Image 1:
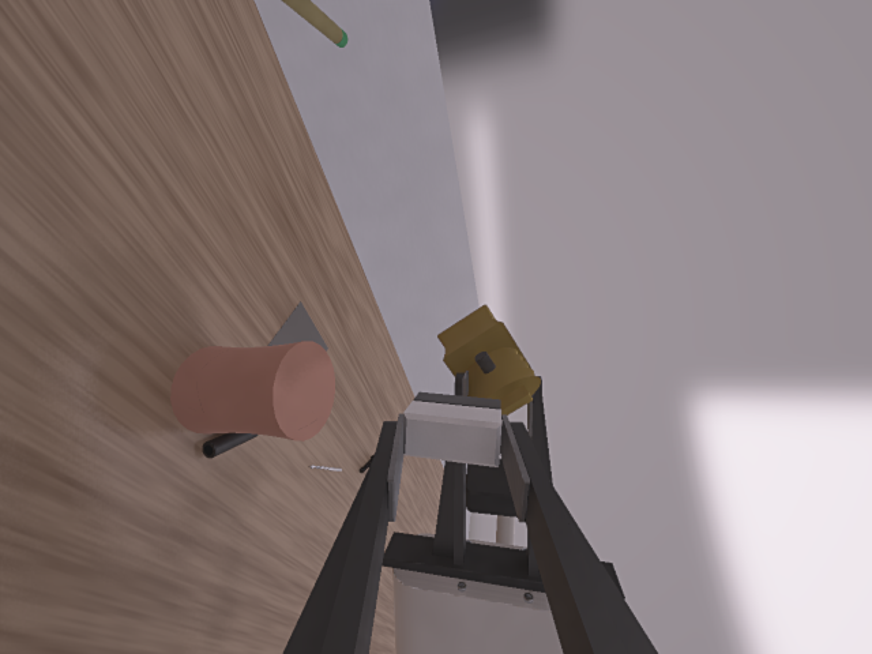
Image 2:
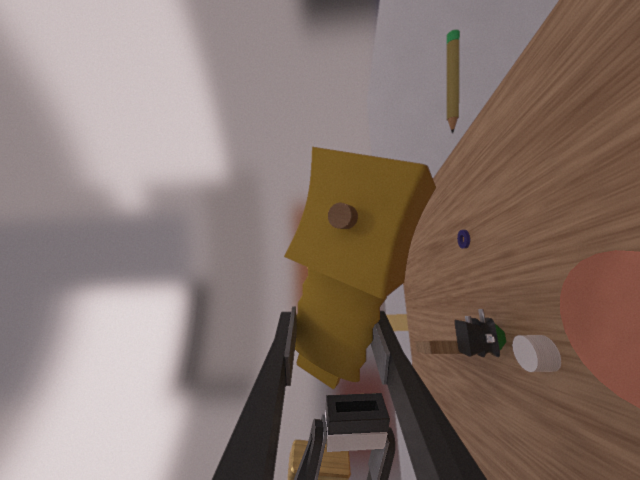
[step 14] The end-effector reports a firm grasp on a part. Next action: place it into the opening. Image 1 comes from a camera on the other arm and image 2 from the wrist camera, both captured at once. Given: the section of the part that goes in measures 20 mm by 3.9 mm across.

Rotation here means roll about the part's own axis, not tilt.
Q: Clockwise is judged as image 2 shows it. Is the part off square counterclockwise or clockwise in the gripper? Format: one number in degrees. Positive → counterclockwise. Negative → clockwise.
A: -31

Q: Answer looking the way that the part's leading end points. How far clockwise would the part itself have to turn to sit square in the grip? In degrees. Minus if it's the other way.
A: -31

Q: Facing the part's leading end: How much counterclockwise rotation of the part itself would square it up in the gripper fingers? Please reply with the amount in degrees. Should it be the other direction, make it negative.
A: -31
